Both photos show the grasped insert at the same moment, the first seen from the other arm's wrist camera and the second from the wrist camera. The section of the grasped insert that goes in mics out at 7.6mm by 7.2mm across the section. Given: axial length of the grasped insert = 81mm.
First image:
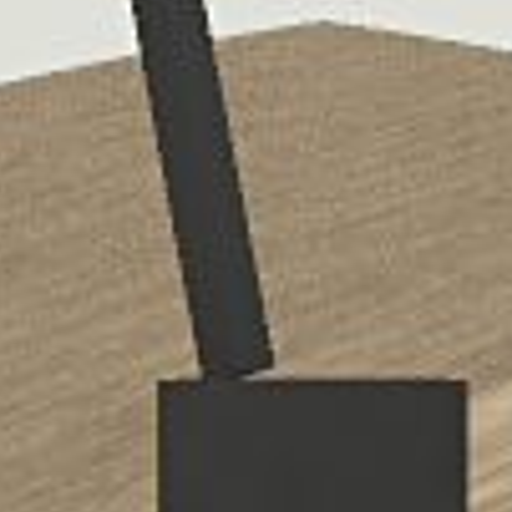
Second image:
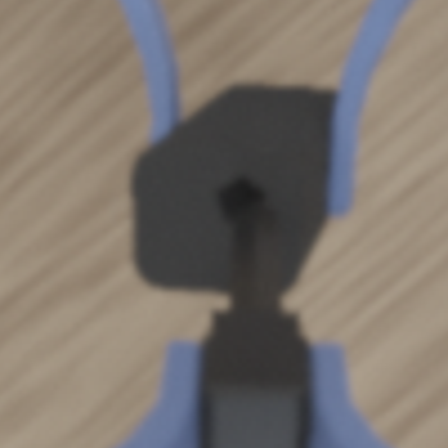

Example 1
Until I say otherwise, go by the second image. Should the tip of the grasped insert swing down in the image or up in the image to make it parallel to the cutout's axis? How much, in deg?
Down, 1 degree
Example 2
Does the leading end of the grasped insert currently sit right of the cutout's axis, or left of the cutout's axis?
Right
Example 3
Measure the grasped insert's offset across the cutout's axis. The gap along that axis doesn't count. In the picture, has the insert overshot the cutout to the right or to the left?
It has overshot to the right.
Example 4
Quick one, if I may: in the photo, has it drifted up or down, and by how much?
Down, 3.0 mm
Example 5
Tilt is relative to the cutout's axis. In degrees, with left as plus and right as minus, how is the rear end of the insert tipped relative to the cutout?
-11°
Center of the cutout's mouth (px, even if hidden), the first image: (266,381)
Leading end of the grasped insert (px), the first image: (239,374)
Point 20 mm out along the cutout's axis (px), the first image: (266,184)
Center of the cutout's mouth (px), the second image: (241,202)
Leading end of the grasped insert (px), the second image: (256,221)
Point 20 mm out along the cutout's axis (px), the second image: (215,234)
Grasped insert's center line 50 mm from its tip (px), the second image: (255,330)
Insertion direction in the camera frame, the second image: [0.17, -0.36, 0.92]
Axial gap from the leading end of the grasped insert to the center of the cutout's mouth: 0.8 mm
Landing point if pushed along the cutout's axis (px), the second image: (257,219)
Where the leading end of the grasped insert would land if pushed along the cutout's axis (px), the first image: (239,383)
